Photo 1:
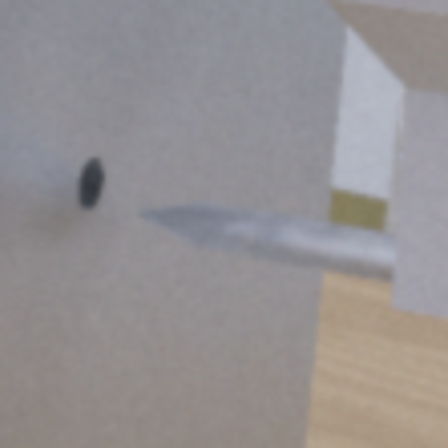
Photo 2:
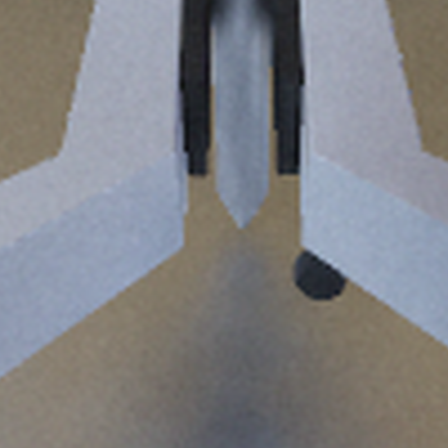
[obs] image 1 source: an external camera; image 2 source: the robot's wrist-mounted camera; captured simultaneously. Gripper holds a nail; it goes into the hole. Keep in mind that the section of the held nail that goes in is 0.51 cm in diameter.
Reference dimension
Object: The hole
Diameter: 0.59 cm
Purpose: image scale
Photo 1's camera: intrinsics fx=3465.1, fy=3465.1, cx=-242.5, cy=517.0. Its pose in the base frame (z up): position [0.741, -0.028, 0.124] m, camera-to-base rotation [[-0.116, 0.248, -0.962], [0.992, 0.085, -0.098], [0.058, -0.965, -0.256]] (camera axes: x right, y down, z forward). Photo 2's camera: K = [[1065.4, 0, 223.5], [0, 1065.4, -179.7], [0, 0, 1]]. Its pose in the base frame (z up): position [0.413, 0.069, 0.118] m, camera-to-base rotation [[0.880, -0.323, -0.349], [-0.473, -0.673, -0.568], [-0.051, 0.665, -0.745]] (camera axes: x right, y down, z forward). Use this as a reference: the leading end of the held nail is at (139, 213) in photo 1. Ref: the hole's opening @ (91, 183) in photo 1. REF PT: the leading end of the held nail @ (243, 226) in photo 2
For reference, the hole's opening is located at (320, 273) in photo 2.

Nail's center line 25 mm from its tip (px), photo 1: (347, 250)
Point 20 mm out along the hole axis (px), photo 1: (258, 210)
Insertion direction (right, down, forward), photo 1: [-0.83, -0.19, 0.53]
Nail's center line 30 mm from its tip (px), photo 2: (241, 55)
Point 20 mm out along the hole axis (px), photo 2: (329, 173)
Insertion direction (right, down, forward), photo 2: [0.02, 0.75, 0.67]
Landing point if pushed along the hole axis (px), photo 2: (243, 234)
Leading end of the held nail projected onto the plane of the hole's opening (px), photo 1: (124, 211)
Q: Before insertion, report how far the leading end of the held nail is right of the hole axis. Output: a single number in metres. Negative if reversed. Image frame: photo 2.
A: -0.008
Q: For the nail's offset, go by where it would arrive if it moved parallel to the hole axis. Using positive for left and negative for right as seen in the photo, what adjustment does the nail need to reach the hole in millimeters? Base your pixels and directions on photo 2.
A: -8 mm
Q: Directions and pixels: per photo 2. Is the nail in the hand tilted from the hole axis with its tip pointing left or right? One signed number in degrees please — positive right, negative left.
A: 0
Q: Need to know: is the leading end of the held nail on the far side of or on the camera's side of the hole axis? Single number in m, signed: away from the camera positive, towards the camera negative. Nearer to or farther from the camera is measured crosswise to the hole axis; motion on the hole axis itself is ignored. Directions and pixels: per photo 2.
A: +0.004
